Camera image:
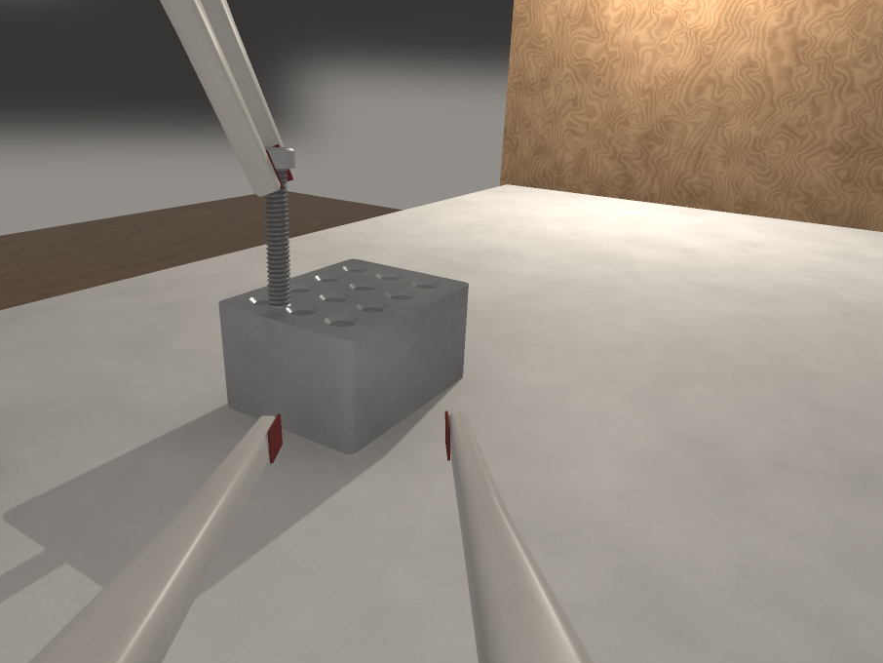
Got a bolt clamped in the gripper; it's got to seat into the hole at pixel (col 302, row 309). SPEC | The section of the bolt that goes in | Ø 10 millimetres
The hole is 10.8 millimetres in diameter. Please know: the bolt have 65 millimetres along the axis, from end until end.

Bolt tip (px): [279, 305]
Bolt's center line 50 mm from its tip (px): [276, 186]
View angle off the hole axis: 71 degrees
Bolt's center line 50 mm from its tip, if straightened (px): [273, 187]
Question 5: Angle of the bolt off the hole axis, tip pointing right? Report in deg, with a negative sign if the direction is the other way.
-1
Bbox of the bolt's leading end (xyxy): [268, 303, 291, 308]
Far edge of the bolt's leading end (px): [279, 303]
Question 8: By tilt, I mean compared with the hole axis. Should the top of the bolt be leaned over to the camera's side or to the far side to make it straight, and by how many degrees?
To the camera's side, 5 degrees.
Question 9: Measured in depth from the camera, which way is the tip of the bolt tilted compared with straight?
Toward the camera
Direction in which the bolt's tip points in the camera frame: [-0.04, 0.95, 0.31]
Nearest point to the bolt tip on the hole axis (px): [302, 303]
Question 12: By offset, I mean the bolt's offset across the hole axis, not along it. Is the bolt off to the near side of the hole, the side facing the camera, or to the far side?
near
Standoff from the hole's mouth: 3 mm
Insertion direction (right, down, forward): [-0.04, 0.92, 0.39]
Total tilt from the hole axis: 5 degrees
